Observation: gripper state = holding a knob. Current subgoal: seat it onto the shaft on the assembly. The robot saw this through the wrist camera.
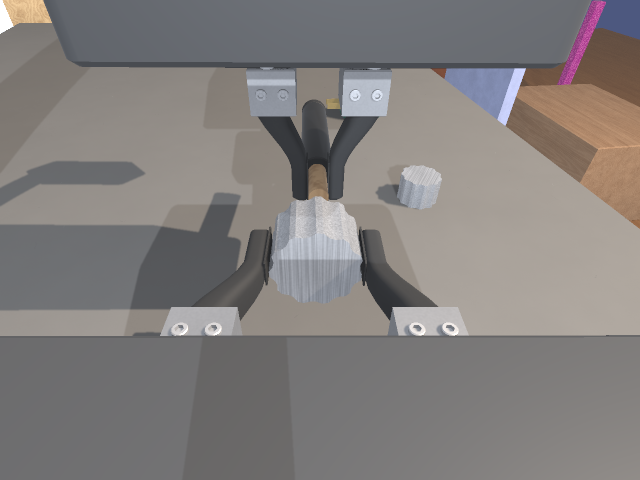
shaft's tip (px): (318, 197)
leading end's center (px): (315, 232)
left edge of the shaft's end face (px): (308, 198)
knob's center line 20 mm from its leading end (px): (316, 267)
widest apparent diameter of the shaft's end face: 20 px
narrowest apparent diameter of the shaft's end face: 17 px
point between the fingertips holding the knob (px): (315, 237)
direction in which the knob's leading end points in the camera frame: [-0.03, -0.61, 0.79]
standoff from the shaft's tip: 23.2 mm
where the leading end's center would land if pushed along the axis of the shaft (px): (313, 200)
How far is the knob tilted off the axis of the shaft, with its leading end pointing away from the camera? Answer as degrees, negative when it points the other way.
-0.9
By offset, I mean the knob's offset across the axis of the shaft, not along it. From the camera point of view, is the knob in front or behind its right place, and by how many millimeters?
Behind, 1.2 mm
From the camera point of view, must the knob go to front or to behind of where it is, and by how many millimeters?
To front, 1.2 mm
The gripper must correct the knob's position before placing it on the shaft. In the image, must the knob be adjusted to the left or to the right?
To the right
